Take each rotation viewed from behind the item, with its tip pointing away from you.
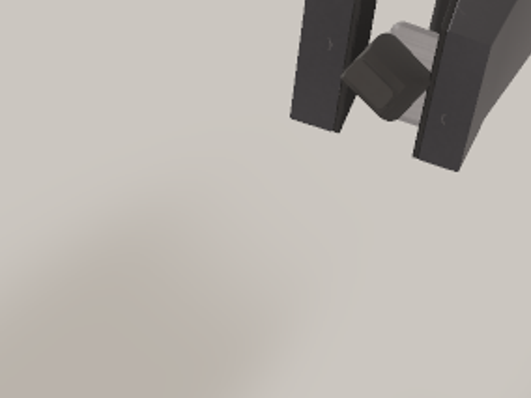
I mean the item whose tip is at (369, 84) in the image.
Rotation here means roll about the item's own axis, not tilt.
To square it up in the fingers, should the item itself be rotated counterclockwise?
no
